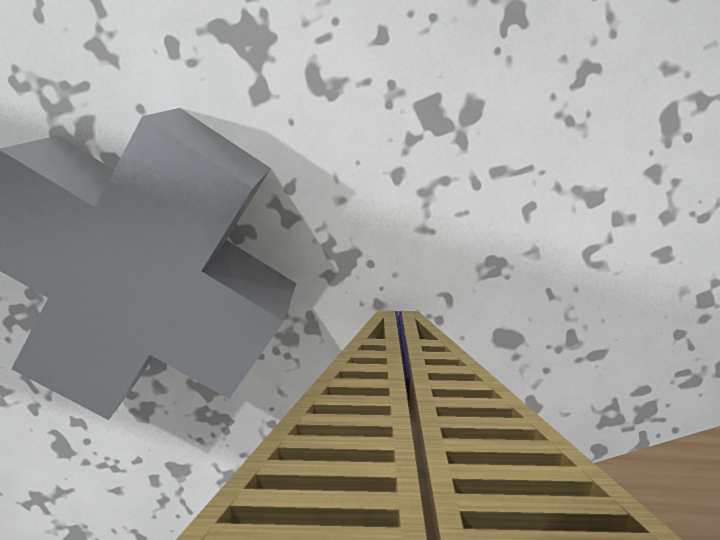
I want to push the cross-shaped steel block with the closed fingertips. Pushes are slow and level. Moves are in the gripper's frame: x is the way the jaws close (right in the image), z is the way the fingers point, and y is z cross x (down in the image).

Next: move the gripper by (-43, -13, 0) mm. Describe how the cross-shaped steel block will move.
It slides along with almost no turn.

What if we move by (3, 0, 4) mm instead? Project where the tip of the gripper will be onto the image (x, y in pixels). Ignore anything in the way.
(406, 319)
